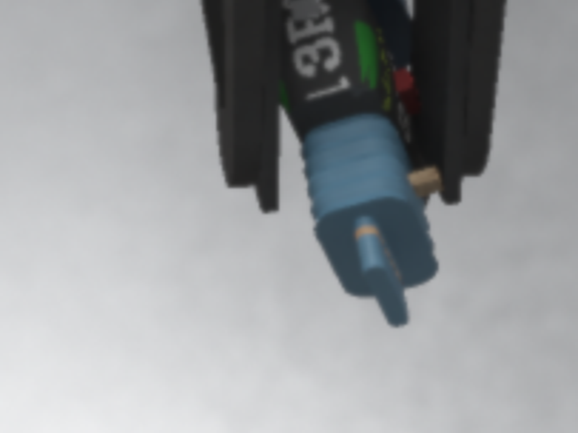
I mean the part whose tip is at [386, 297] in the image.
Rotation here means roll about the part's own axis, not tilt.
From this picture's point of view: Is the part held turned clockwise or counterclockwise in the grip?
Counterclockwise
